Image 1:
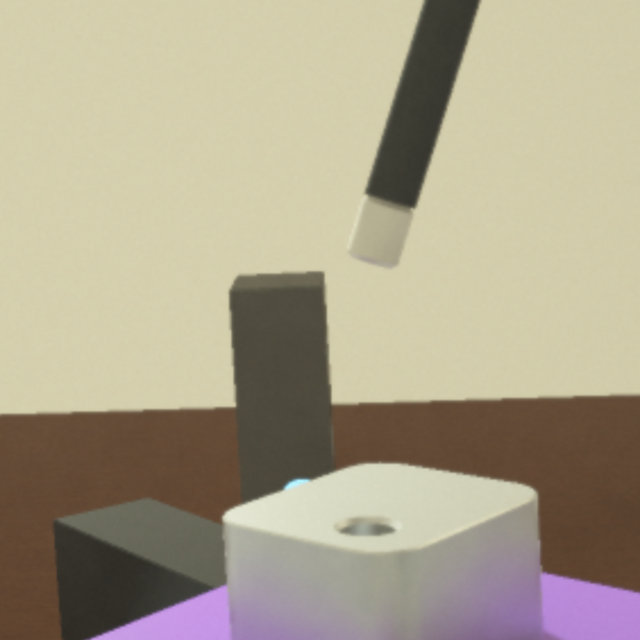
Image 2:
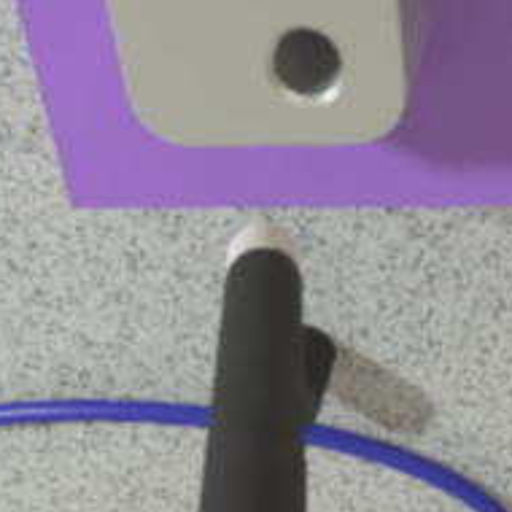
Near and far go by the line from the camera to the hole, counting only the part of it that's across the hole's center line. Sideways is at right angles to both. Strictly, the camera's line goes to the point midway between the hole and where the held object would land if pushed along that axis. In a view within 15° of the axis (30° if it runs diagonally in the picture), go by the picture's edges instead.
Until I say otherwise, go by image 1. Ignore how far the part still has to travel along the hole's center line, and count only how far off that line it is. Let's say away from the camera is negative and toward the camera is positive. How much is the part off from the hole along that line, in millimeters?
+3.7 mm
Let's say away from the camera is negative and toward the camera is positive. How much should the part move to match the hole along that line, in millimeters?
-3.7 mm
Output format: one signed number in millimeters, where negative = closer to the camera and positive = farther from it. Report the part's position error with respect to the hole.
-3.7
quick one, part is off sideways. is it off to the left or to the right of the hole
to the right
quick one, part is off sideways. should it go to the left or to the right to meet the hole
to the left
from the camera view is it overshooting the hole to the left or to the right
to the right
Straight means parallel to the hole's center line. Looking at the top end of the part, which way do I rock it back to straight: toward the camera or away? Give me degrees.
Toward the camera, 3.4°
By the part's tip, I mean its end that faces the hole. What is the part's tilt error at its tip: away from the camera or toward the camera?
The tip is off by 3.4° toward the camera.
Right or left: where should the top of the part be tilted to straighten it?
left
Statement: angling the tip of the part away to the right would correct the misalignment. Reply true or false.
true
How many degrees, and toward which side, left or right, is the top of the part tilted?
19.9 degrees, right
